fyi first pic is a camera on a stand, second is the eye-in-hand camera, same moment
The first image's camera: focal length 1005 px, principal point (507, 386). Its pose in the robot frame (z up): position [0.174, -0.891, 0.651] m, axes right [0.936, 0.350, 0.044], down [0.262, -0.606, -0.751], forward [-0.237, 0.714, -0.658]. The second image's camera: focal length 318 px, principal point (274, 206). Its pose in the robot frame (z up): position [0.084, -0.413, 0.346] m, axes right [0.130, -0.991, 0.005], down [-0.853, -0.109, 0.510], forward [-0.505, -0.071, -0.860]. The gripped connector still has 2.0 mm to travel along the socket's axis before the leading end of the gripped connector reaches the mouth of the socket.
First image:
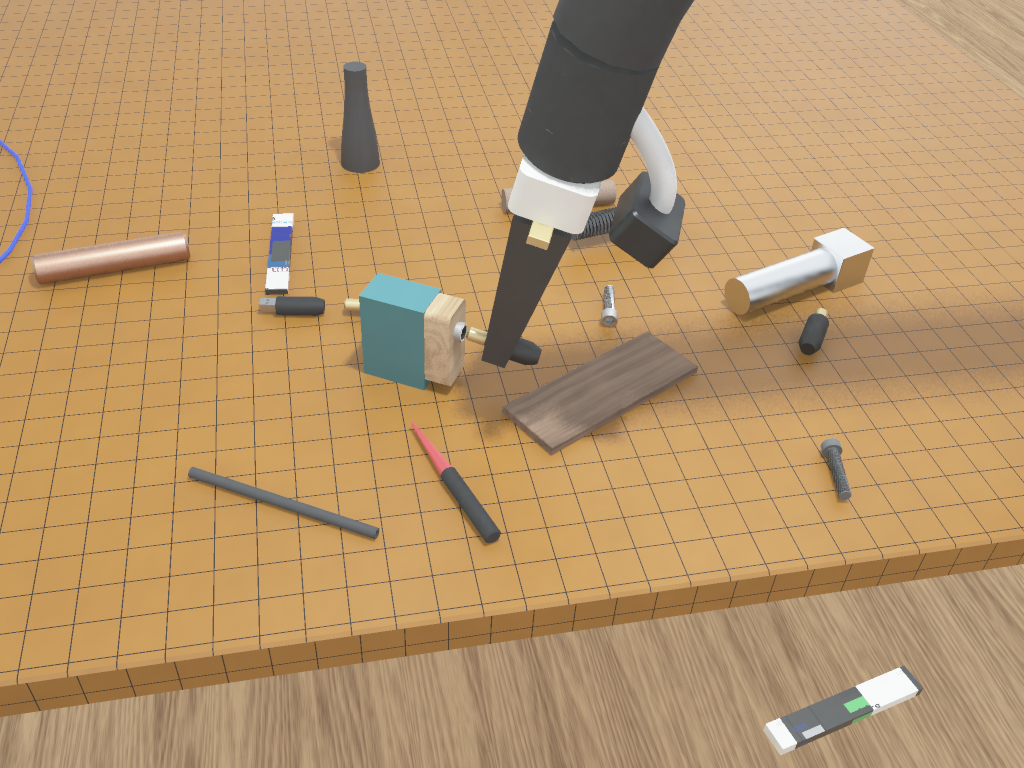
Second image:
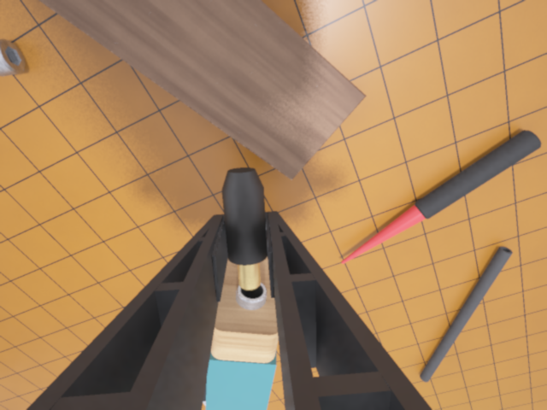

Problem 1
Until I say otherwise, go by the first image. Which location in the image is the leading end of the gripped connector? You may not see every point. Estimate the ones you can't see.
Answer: (467, 332)
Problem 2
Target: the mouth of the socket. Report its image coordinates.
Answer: (463, 332)
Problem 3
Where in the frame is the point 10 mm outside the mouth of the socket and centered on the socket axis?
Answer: (478, 336)
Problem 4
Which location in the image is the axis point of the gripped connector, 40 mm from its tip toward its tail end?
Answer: (525, 352)
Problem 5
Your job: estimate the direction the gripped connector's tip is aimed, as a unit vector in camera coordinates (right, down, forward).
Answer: [-0.95, -0.32, -0.04]
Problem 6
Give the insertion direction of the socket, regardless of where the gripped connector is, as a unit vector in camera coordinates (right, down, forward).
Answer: [-0.94, -0.26, 0.24]
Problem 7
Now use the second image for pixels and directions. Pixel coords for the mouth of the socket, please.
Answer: (252, 290)
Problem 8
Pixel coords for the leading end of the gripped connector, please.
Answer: (250, 286)
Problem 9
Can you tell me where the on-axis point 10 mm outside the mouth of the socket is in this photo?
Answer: (254, 272)
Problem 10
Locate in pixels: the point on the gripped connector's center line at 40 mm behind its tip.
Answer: (243, 194)
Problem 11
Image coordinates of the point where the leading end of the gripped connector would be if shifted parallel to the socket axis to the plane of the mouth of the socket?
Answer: (249, 289)
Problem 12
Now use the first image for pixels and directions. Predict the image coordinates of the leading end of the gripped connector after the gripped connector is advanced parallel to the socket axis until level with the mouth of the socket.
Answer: (464, 332)
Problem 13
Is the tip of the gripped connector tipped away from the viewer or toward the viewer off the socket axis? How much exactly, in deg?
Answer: Toward, 16°
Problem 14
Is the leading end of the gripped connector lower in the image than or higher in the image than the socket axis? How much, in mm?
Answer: Higher, 0.6 mm
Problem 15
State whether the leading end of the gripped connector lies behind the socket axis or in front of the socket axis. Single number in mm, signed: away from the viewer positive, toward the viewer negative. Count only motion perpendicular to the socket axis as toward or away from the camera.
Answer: 0.8
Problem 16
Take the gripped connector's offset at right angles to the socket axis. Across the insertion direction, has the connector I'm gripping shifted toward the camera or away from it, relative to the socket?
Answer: It has shifted away from the camera.
